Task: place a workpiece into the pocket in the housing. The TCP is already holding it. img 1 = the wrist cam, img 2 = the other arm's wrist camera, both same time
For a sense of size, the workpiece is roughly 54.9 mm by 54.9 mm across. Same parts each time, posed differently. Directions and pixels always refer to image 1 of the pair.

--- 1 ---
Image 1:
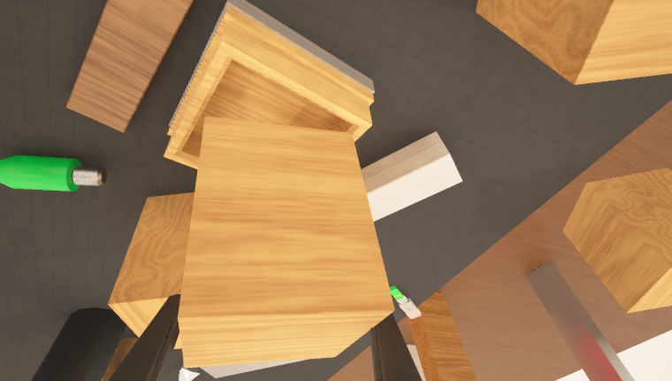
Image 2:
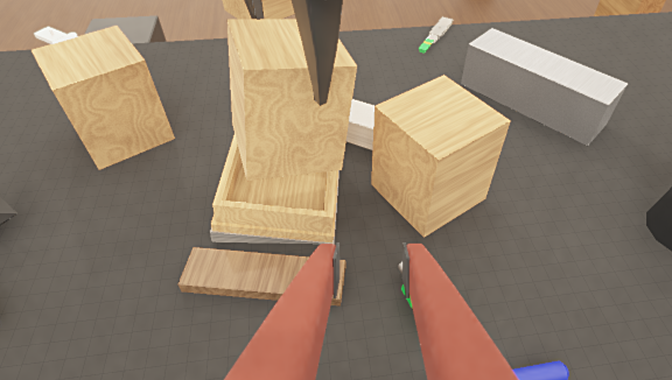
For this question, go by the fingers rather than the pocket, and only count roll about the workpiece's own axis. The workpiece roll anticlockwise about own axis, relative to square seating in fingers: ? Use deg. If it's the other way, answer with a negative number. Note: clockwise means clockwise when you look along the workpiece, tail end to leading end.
-16
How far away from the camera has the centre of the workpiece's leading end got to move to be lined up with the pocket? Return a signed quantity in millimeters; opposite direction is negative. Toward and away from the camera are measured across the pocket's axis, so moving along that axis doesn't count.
-3.0
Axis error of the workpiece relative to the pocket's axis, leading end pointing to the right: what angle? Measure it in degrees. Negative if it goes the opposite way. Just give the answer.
-6
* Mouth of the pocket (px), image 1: (263, 141)
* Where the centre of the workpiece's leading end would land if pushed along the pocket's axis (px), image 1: (273, 147)

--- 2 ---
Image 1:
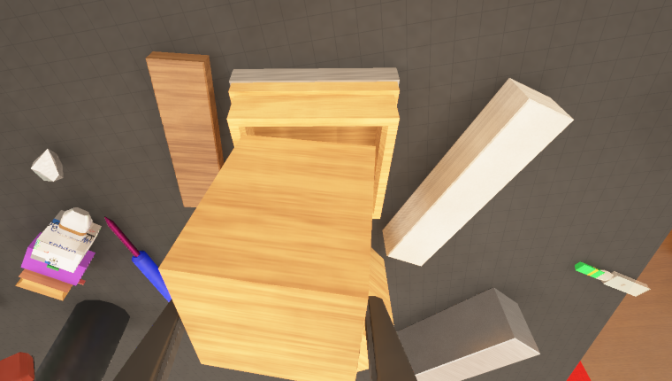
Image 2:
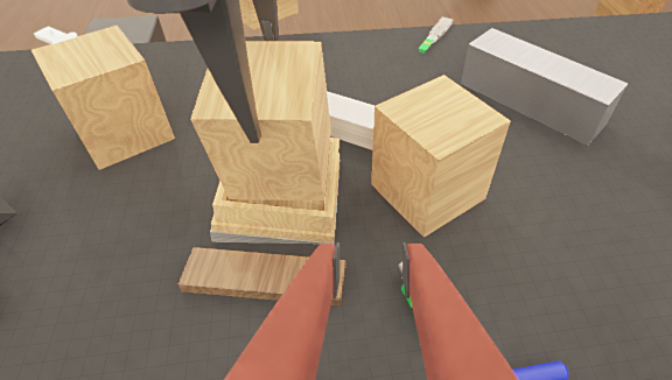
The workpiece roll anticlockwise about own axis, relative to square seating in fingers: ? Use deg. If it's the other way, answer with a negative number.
-1
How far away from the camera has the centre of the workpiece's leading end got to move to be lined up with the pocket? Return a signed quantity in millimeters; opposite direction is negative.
-0.8
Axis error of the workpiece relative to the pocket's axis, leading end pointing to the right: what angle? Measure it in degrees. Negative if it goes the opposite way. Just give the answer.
8
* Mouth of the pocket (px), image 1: (314, 176)
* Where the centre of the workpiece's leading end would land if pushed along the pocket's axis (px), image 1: (309, 177)

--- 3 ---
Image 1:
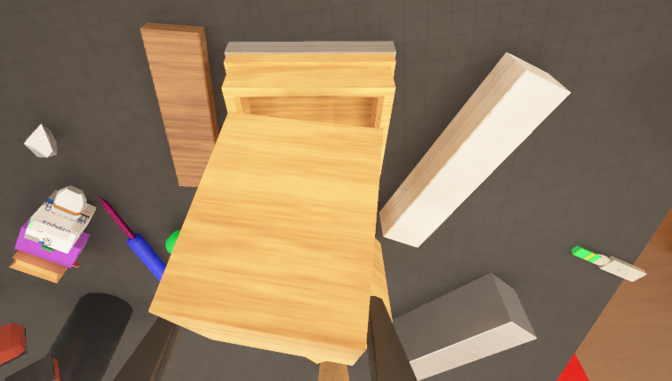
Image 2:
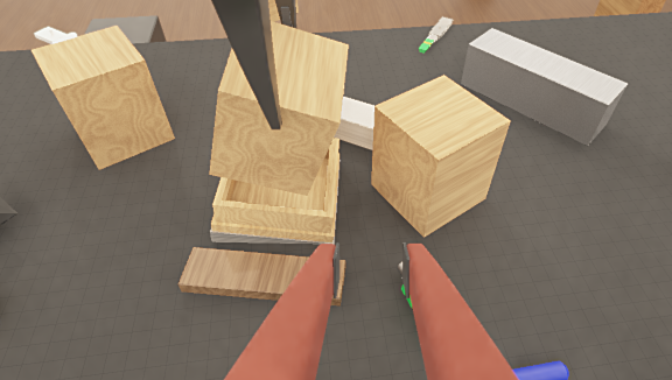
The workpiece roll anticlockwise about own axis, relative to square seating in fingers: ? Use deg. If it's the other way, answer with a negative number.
1
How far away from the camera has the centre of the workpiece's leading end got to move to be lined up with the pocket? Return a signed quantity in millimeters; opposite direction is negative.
8.8
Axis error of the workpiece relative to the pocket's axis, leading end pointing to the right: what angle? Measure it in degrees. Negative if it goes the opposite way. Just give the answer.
8
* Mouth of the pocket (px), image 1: (310, 150)
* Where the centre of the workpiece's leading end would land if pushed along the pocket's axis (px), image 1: (309, 136)

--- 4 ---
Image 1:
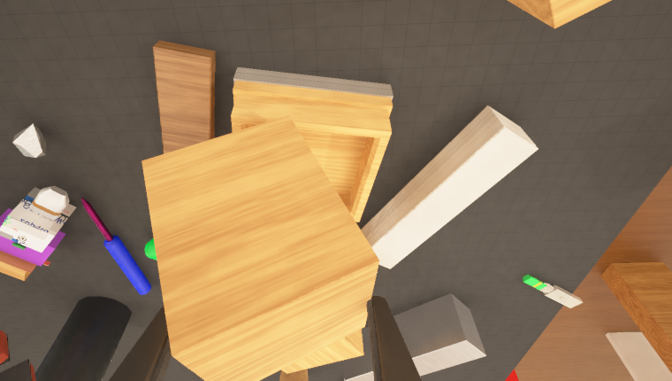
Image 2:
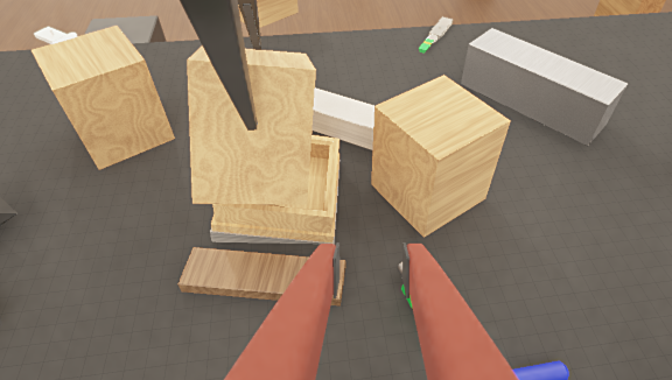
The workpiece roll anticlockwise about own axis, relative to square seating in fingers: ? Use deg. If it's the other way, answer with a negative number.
1
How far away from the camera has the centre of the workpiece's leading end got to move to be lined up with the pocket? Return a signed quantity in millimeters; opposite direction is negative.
10.2
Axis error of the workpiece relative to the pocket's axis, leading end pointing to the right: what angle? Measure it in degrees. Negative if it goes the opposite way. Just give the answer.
-25
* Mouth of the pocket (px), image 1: (305, 177)
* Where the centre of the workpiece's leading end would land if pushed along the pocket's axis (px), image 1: (242, 153)

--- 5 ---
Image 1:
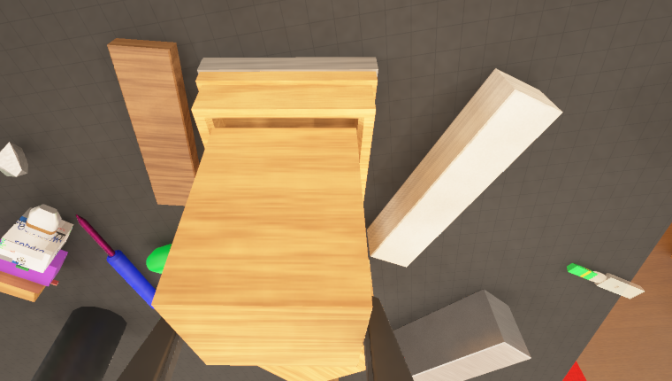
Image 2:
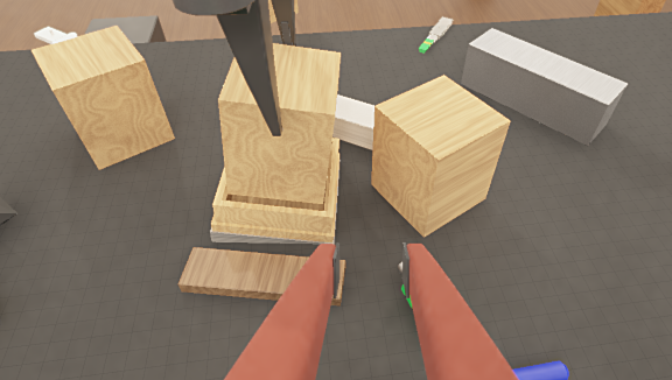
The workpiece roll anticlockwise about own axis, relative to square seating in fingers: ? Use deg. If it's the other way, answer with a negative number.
0
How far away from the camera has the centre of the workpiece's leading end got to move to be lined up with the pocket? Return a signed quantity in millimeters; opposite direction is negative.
0.0
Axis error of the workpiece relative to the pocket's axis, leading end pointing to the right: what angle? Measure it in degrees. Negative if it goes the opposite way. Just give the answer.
0
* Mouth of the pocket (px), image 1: (289, 171)
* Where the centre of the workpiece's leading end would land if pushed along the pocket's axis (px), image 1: (289, 171)

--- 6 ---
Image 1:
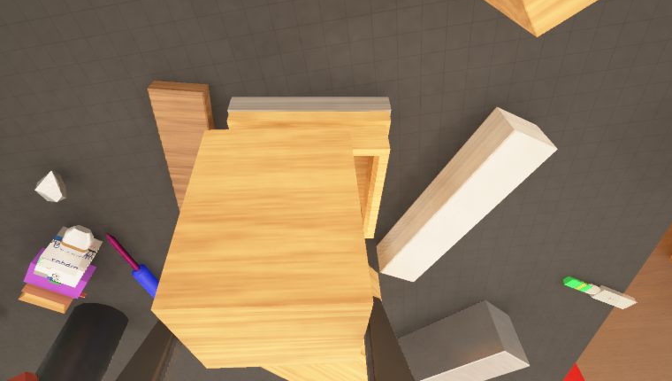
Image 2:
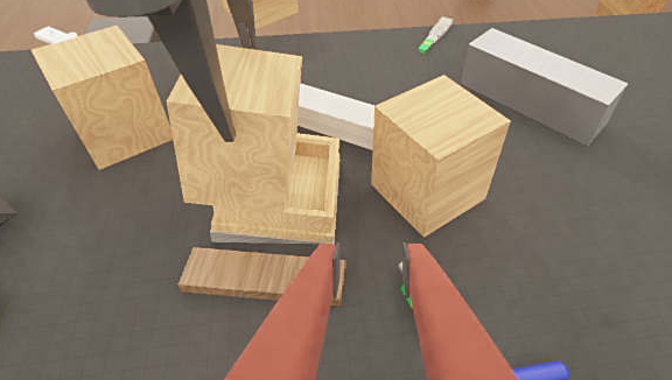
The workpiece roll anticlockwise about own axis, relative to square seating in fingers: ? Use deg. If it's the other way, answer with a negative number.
0
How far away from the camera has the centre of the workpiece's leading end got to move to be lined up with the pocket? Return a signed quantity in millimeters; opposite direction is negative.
19.7
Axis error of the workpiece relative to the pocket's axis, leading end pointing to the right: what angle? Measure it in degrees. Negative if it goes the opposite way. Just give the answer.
-3
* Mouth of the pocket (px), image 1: (309, 200)
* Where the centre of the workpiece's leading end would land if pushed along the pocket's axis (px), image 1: (284, 170)
